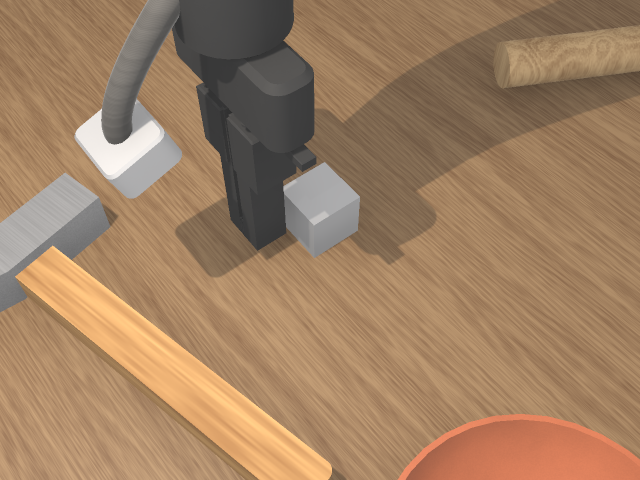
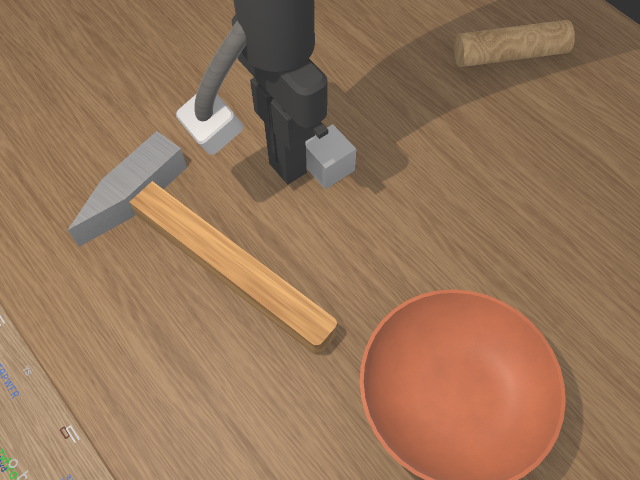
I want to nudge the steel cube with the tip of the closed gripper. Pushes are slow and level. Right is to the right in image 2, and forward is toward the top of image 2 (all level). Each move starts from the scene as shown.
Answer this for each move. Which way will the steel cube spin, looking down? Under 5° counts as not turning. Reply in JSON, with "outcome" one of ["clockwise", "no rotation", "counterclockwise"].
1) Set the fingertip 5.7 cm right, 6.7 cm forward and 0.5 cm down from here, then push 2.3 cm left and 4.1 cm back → {"outcome": "counterclockwise"}
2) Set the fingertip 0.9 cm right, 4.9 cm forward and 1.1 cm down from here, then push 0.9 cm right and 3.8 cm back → {"outcome": "counterclockwise"}
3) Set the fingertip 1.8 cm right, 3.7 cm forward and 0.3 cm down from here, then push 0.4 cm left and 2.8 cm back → {"outcome": "counterclockwise"}
